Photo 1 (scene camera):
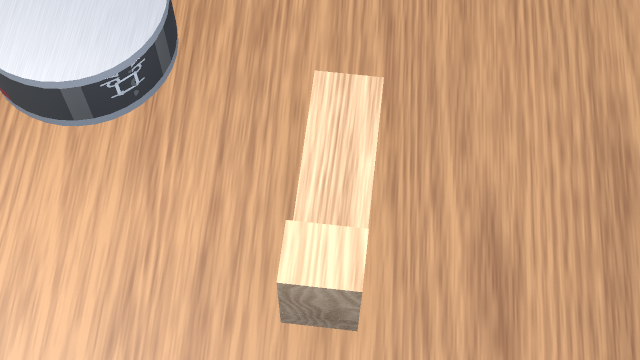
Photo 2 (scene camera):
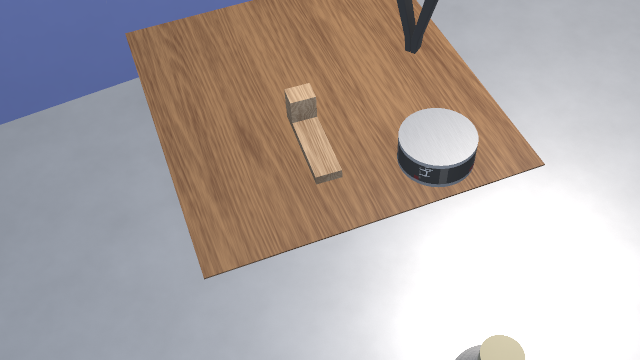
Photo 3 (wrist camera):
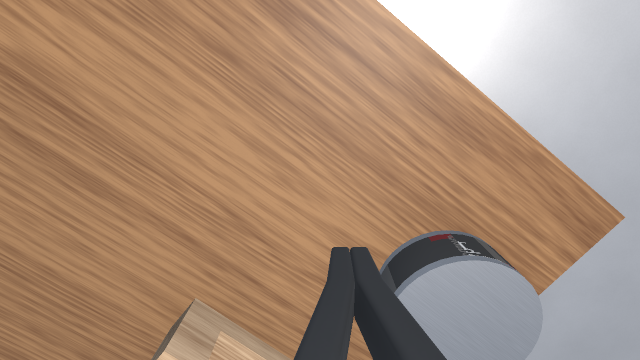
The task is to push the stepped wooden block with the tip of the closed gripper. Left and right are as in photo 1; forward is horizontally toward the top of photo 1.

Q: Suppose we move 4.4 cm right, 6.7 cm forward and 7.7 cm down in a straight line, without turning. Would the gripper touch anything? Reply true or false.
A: true
